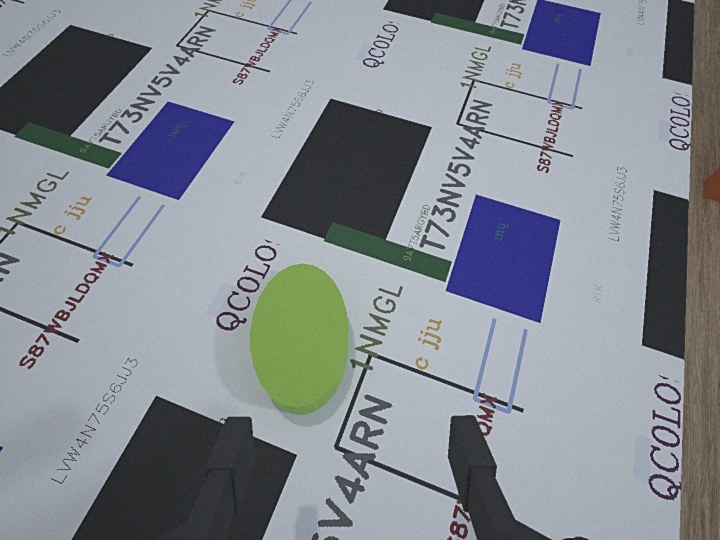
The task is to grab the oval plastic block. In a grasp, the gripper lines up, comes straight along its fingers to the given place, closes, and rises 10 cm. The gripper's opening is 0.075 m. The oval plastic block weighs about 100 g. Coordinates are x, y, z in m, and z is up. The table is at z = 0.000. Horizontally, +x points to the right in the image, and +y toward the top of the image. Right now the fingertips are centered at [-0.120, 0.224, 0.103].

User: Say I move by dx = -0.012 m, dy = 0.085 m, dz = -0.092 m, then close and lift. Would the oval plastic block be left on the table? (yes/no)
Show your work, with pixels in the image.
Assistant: Open fingertips: [278, 318] and [391, 318]
Their height above the table: 0.011 m
Way in: a finger hits the oval plastic block at [256, 354].
Answer: yes
